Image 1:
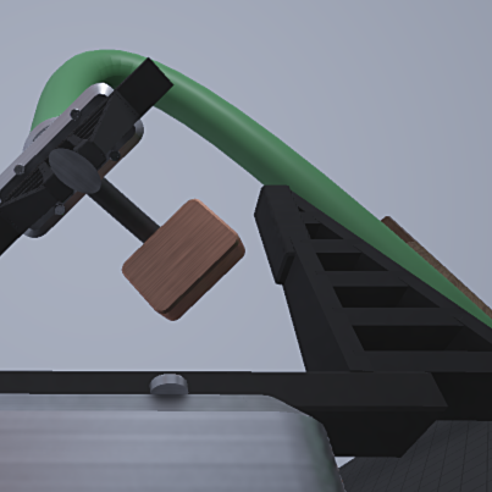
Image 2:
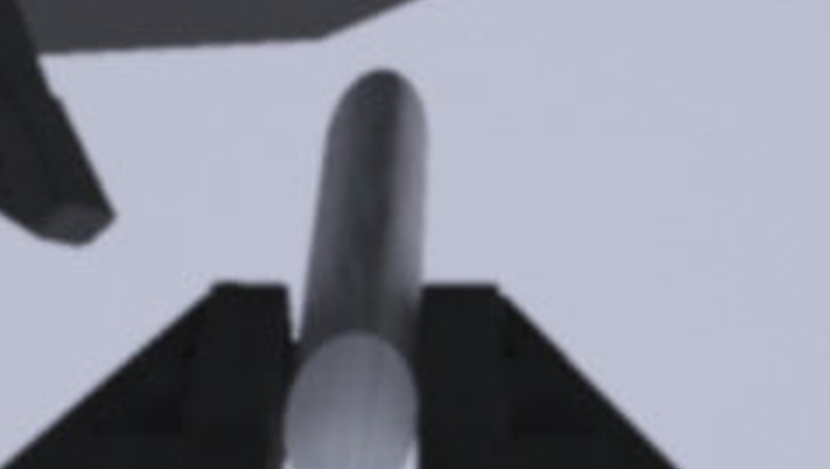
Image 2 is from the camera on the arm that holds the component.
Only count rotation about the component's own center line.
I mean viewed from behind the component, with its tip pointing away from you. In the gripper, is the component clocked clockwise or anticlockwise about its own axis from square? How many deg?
clockwise, 8°
